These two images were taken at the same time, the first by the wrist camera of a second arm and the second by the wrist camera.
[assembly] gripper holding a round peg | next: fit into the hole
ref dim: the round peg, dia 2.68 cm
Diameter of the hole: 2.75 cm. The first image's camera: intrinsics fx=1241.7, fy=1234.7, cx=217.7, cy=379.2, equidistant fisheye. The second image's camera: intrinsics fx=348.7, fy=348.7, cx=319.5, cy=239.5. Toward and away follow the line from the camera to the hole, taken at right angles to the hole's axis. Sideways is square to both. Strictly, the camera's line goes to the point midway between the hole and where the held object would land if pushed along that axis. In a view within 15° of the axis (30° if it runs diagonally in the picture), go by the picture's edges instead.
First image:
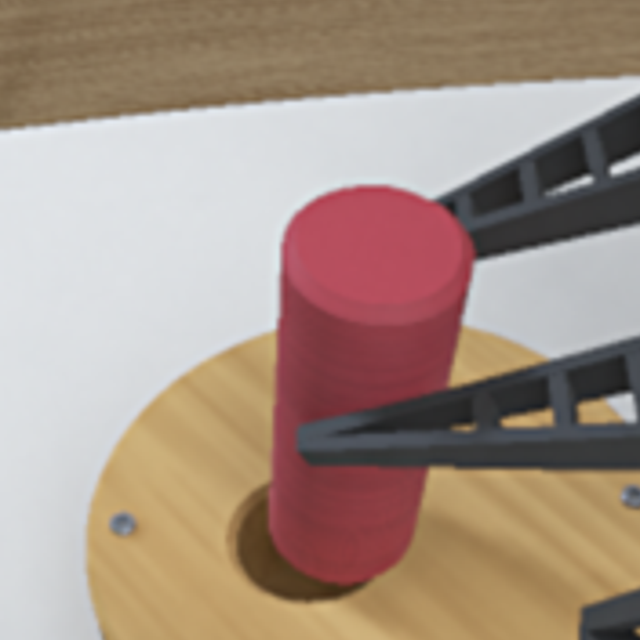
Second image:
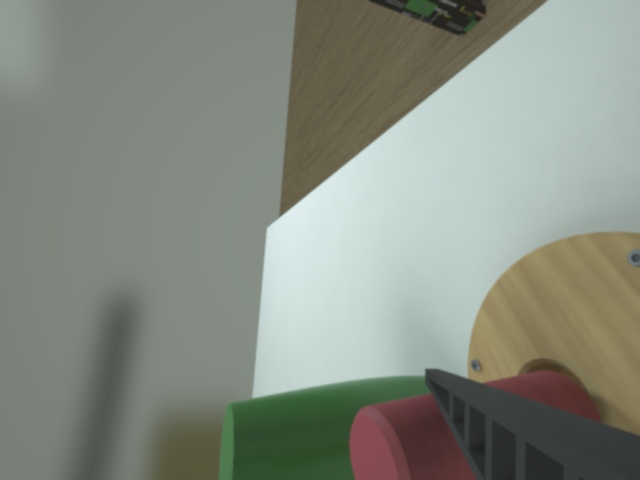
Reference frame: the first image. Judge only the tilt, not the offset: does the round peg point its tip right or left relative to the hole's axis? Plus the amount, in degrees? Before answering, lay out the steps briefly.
Tip at (341, 524)
50 mm back along its center line: (364, 354)
If it were straight, that would be at (340, 330)
The difference has a component of 22.9 px right
At about 6.58 px/mm, that's 22.9 / 6.58 = 3.5 mm
Its rear end leans asin(3.5 / 50) = 4° that way, so its tip points left
Answer: left, 4°

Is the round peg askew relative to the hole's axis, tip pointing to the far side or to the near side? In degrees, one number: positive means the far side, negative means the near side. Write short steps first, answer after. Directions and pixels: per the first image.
Tip at (341, 524)
50 mm back along its center line: (364, 354)
If it were straight, that would be at (340, 330)
The difference has a component of 23.0 px to the near side
At about 4.64 px/mm, that's 23.0 / 4.64 = 5.0 mm
Its rear end leans asin(5.0 / 50) = 6° that way, so its tip points to the far side
Answer: 6
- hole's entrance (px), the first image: (308, 536)
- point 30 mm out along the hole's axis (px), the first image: (304, 431)
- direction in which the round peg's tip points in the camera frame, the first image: [0.01, 0.61, 0.79]
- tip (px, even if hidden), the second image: (560, 411)
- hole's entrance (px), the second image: (551, 403)
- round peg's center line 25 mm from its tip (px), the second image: (509, 426)
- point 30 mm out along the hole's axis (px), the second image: (486, 407)
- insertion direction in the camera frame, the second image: [0.94, 0.11, 0.33]
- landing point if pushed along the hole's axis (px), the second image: (568, 411)
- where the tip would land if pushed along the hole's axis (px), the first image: (341, 536)
